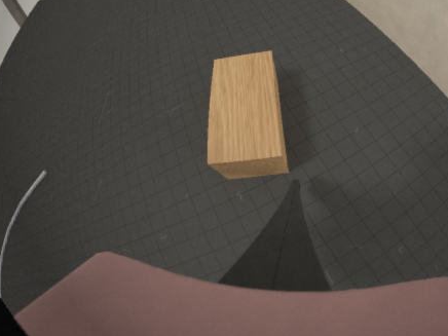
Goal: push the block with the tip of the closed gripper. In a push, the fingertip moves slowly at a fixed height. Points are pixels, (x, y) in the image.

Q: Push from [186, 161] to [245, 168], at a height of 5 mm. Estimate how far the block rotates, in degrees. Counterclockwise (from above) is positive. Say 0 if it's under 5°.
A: 17
